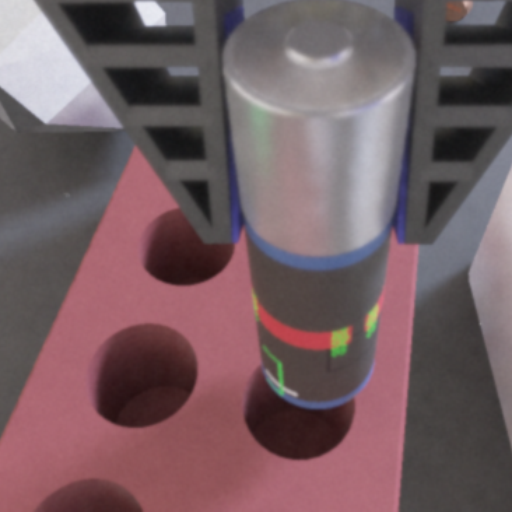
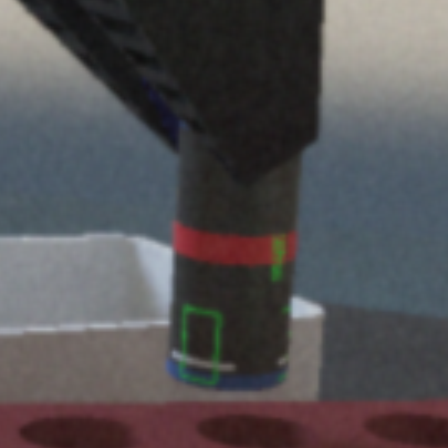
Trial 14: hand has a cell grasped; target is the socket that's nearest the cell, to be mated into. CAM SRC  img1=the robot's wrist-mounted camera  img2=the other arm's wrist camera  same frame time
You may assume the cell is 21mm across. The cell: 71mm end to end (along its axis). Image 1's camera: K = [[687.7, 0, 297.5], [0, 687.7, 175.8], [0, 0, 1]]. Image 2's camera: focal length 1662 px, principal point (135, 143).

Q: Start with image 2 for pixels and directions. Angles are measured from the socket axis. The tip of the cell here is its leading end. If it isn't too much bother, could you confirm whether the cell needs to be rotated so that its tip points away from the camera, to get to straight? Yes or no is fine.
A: No
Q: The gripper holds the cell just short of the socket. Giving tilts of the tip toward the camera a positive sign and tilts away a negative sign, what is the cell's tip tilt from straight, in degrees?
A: -3°
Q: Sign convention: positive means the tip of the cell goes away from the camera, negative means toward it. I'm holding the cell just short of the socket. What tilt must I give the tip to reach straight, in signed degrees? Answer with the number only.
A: -3
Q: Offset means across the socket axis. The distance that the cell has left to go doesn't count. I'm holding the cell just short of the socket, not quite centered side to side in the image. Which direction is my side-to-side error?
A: Leftward.
